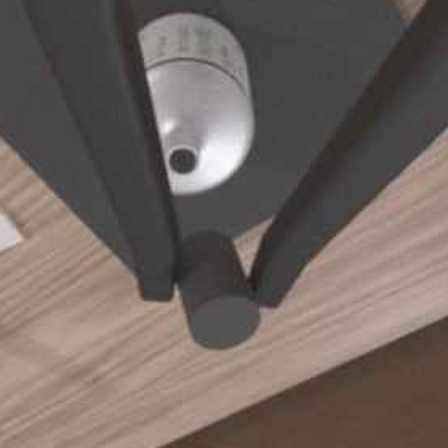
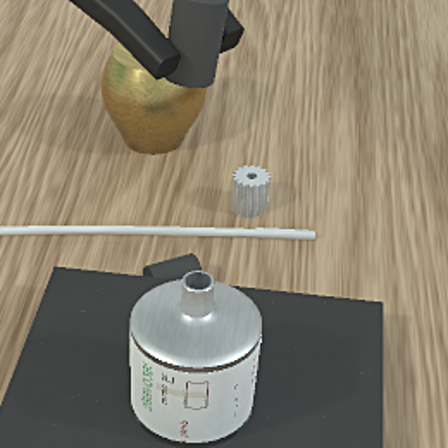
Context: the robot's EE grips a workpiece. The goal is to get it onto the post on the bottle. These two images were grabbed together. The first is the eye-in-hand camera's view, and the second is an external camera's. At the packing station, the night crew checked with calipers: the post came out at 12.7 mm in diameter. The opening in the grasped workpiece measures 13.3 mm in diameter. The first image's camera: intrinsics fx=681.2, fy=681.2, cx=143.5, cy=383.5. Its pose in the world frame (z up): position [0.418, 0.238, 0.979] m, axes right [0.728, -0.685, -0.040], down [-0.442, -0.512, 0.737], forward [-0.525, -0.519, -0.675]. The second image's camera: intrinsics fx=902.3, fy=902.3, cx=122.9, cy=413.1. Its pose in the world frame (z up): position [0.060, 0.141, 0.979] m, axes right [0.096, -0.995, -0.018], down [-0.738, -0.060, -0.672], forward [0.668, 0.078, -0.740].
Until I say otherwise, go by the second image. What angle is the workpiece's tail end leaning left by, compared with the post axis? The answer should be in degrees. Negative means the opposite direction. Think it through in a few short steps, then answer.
Leading end at [188, 78]
20 mm back along its center line: [198, 16]
If it were straight, that would be at [190, 19]
The difference has a component of 7.8 px right
At about 3.11 px/mm, that's 7.8 / 3.11 = 2.5 mm
Its tail end leans asin(2.5 / 20) = 7° that way, so its leading end points left
Answer: -7
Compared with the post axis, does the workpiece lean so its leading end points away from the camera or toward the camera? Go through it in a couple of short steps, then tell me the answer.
If it were straight, the workpiece would be seen about 63° from end-on
It's seen about 70° from end-on
Its tail end leans 70 - 63 = 7° away from the camera, so its leading end points toward the camera
Answer: Toward
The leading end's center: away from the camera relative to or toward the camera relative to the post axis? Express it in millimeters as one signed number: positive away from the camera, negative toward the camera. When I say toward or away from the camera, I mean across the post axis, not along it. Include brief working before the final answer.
The second image: leading end at [188, 78], post at [198, 280]
The first image: leading end at [203, 257], post at [182, 161]
Let g be the gap along the axis, d the offset away from the second image's camera, and s the offset to the right in the second image
s ≈ -7.0 mm
In the second image it looks 67.4 mm out along the axis: 0.77 g + 0.63 d + 0.01 s = 67.4
In the first image it looks 24.6 mm out along the axis: 0.49 g - 0.58 d + 0.65 s = 24.6
Solving: g = 76.1 mm, d = 14.1 mm
Answer: 14.1
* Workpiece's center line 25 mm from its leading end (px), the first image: [223, 319]
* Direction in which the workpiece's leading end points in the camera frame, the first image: [-0.14, -0.73, 0.67]
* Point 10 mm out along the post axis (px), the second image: [199, 260]
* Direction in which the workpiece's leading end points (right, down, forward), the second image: [-0.12, 0.75, 0.65]
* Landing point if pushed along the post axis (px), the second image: [181, 257]
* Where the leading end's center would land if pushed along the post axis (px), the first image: [199, 122]
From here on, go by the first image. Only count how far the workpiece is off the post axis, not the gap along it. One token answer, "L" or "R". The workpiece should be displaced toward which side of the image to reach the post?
L
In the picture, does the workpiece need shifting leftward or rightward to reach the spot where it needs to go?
It needs shifting leftward.
